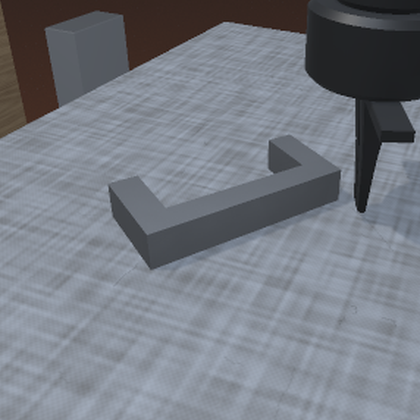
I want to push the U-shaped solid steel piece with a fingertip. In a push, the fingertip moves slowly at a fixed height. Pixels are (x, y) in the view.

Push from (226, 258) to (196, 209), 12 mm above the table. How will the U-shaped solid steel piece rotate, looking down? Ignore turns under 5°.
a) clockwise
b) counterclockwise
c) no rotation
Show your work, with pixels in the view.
In the view, it goes mostly up.
The center of mass is at (237, 199).
The push's line passes left of the center of mass.
Pushing up, left of the center of mass, turns it clockwise.
Answer: a
